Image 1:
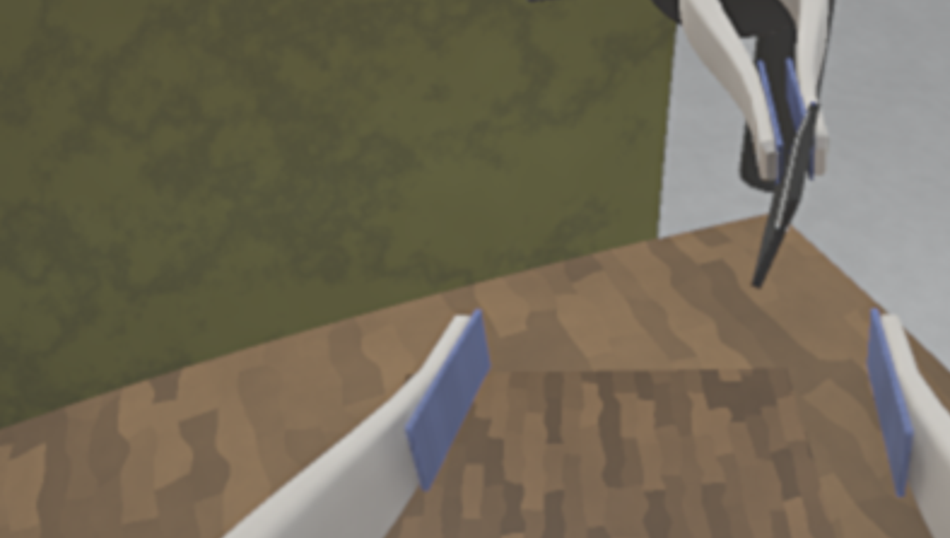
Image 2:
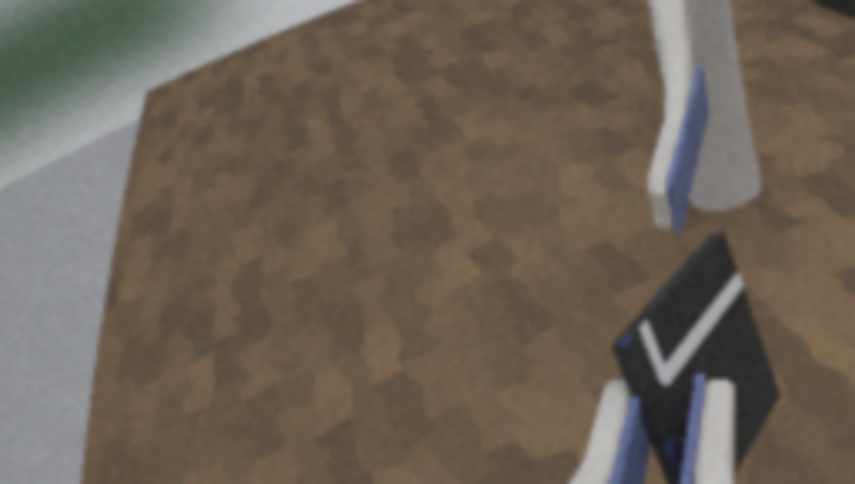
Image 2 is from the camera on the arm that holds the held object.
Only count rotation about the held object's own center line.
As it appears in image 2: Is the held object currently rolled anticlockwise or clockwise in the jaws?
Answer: anticlockwise
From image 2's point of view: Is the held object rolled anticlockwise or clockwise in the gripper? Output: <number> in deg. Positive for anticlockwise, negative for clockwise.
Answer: +18
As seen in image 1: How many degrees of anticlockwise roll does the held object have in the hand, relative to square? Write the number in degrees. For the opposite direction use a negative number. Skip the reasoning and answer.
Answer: -18
